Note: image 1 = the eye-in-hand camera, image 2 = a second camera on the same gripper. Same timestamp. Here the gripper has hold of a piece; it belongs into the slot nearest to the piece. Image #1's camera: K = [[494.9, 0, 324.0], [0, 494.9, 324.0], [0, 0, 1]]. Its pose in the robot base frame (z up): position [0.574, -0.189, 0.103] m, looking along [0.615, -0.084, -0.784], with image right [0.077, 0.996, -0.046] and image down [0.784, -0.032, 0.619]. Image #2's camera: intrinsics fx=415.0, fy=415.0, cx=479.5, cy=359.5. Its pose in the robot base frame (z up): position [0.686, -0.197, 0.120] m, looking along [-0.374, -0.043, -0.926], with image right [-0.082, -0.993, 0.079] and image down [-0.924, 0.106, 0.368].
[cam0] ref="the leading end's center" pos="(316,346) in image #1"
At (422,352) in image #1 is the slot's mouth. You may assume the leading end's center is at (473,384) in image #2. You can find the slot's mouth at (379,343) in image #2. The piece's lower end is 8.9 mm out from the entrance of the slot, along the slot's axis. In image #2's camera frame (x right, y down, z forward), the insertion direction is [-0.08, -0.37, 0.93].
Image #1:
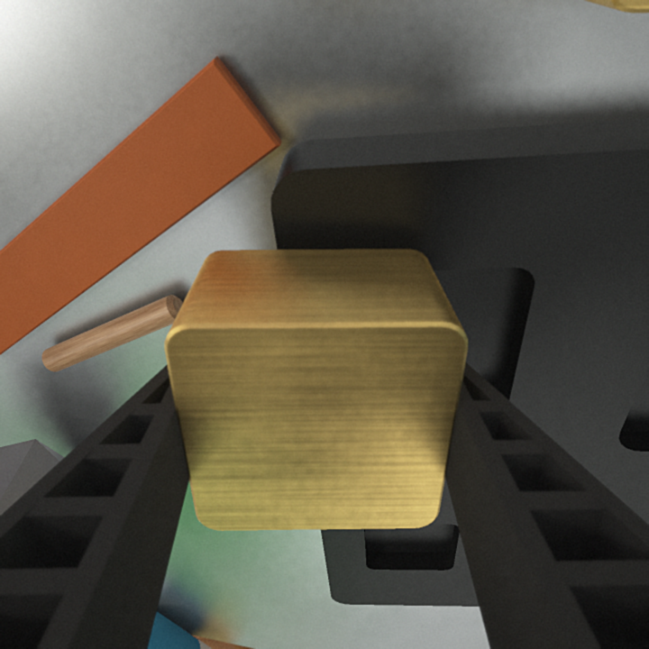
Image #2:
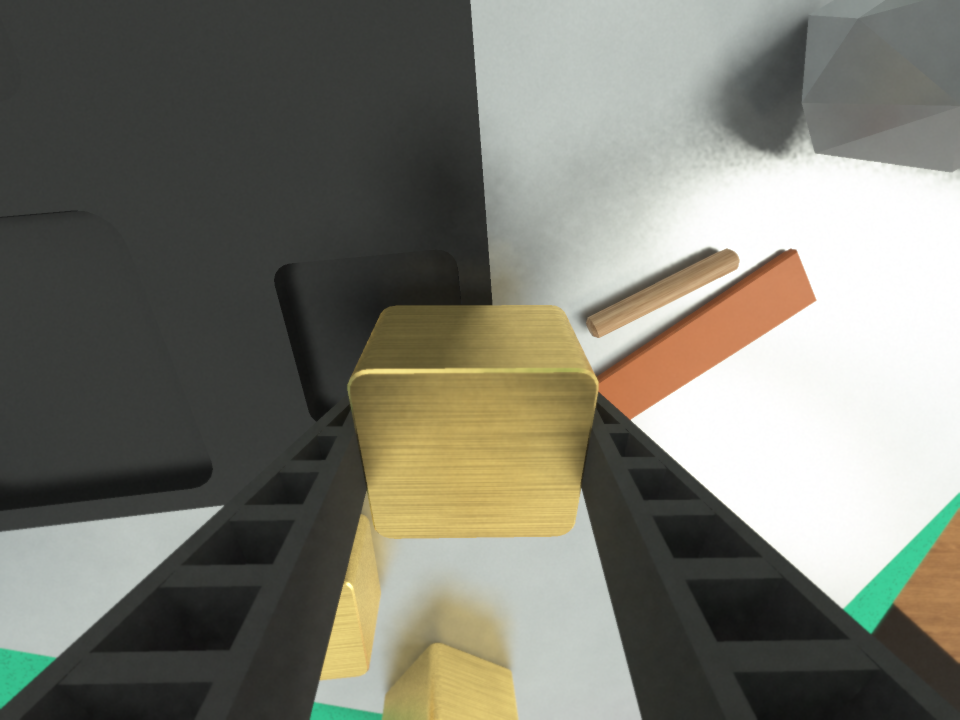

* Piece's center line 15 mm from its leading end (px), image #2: (473,422)
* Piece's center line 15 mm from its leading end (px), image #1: (317,390)
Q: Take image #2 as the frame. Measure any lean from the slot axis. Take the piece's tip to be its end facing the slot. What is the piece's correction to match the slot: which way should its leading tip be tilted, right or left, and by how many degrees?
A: Left, 2 degrees
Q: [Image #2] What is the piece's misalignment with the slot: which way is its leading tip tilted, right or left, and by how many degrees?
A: Right, 2 degrees
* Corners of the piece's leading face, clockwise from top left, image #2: (379,307), (566,306), (550,447), (397,449)
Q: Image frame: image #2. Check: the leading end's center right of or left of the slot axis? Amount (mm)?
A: 24.9 mm right
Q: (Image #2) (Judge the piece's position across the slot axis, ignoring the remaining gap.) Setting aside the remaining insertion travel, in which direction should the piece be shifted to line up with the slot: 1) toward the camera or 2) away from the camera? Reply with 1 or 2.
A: 1
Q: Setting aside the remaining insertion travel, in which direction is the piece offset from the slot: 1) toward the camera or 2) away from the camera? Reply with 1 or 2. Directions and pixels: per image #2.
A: 2
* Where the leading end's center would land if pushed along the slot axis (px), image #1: (319,320)
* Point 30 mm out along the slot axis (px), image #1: (439,460)
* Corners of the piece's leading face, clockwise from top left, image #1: (203,251), (428,250), (408,422), (225,424)
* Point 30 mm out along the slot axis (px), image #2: (356,395)
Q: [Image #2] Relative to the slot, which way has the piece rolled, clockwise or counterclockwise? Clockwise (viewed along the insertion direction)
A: Clockwise
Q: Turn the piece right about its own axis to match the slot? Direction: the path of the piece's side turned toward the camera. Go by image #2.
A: No
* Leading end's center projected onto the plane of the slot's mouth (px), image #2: (471,370)
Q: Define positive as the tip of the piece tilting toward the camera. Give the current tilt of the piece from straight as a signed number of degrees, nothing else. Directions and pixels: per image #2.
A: 9
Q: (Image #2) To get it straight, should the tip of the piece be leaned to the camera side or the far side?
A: Lean it 9° to the far side.
